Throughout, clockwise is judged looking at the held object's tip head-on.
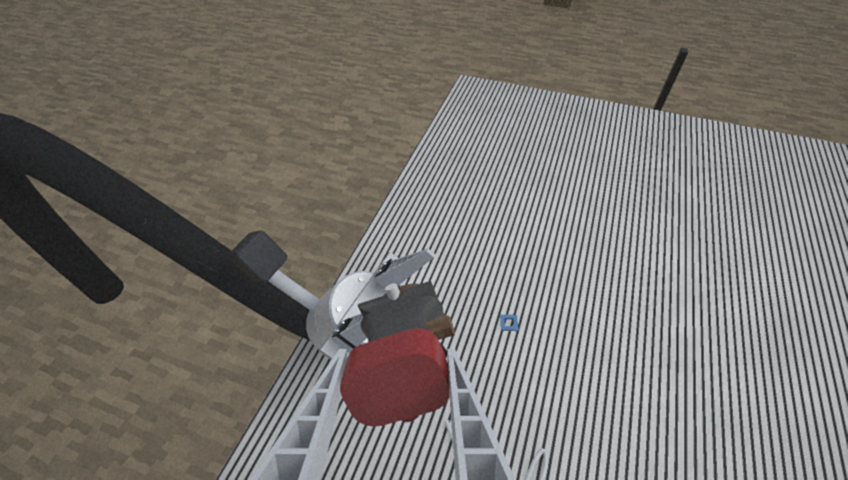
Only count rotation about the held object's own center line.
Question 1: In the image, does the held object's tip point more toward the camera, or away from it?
Away
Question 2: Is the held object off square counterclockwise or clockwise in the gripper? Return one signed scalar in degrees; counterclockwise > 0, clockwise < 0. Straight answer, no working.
-20
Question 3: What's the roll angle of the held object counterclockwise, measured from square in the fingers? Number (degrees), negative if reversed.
-20
